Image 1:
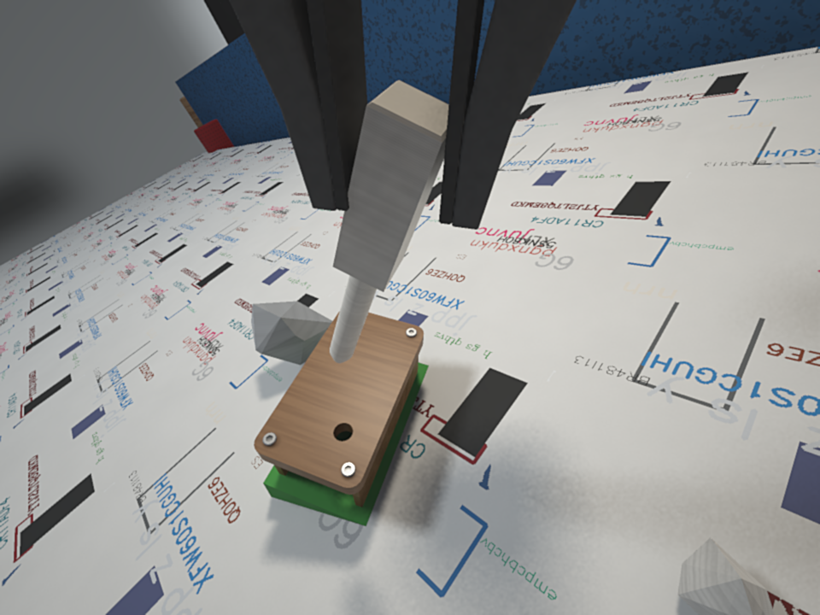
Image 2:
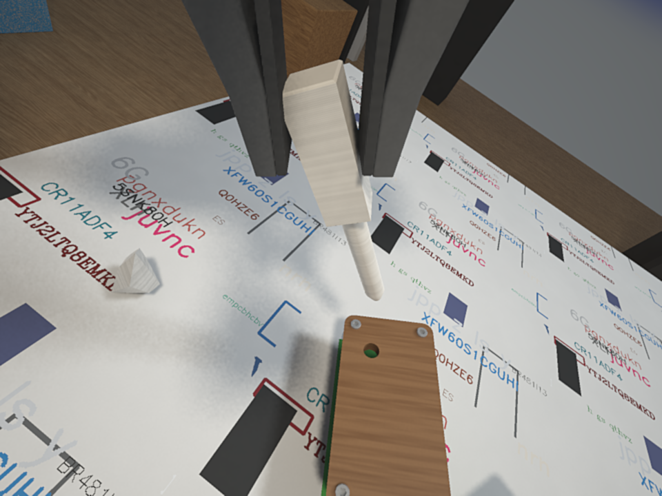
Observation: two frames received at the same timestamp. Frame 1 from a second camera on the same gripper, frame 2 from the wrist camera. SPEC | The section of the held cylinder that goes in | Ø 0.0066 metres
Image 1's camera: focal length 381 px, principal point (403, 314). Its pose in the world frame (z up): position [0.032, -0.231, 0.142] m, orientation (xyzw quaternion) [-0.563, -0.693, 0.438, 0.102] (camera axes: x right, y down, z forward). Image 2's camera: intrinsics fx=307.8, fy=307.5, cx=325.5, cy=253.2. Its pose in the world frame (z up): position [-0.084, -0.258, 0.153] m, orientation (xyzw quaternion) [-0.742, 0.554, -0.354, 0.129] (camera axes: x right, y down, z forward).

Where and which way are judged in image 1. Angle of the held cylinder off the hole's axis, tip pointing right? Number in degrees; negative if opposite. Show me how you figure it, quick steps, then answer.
Tip at (339, 357)
50 mm back along its center line: (382, 222)
If it were straight, that would be at (307, 198)
The difference has a component of 65.5 px right
At about 5.44 px/mm, that's 65.5 / 5.44 = 12.0 mm
Its rear end leans asin(12.0 / 50) = 14° that way, so its tip points left
So: -14
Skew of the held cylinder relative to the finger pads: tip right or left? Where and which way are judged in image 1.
left
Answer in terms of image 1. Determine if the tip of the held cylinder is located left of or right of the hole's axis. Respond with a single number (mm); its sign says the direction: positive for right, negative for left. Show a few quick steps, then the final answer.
Tip at (339, 357), hole at (343, 431)
Gap along the axis ≈ 45.2 mm
Pushed straight in, it lands at (353, 430)
Its miss has a component of 10.8 px right
Scale that way ≈ 2.77 px/mm
Offset = 10.8 / 2.77 = 3.9 mm
So: 3.9
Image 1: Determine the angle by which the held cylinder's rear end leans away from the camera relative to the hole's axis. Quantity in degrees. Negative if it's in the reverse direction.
-10
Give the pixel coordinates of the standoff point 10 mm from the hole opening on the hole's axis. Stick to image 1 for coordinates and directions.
(340, 419)
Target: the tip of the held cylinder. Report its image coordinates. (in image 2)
(376, 296)
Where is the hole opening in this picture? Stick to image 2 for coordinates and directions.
(371, 350)
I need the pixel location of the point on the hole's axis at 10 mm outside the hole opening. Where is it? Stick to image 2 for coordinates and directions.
(374, 340)
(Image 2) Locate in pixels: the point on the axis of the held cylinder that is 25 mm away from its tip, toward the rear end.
(361, 247)
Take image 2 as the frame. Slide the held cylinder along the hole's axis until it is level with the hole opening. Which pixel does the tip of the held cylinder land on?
(363, 353)
